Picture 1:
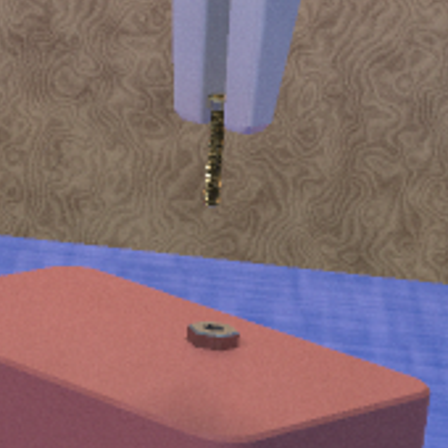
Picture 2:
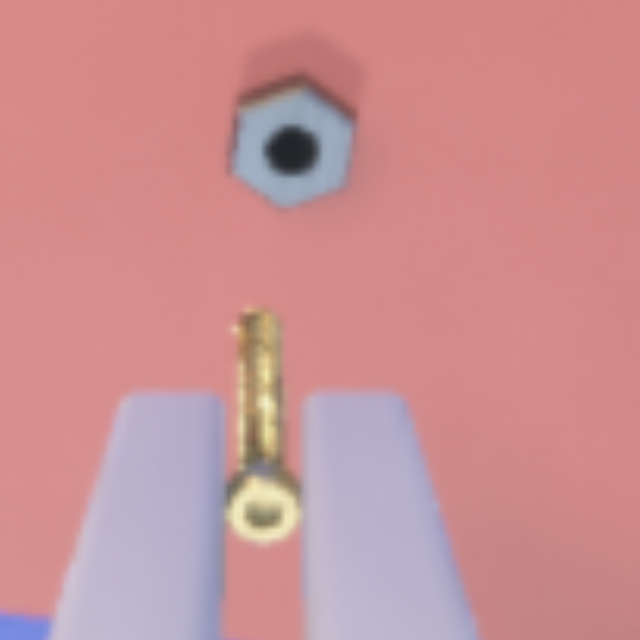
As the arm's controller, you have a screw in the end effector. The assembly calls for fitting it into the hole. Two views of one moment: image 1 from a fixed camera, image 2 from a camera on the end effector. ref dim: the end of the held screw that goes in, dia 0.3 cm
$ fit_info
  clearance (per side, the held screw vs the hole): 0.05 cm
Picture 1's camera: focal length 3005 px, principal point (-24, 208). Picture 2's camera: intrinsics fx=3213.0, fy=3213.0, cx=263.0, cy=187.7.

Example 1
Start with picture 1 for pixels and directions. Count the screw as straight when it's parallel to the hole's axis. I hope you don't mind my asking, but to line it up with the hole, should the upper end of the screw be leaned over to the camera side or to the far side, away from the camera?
Far side
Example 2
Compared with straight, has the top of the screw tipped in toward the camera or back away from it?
It has tipped 5 degrees in toward the camera.
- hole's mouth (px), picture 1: (213, 327)
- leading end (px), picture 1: (211, 204)
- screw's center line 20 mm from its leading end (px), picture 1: (219, 103)
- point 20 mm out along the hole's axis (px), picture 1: (225, 227)
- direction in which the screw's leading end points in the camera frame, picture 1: [-0.05, 0.95, 0.32]
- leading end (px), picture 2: (259, 325)
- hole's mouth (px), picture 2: (292, 151)
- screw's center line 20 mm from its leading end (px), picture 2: (263, 500)
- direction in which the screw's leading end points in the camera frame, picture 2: [-0.01, -0.49, 0.87]
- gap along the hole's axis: 24 mm
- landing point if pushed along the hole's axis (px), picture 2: (259, 177)
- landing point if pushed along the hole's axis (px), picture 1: (197, 326)
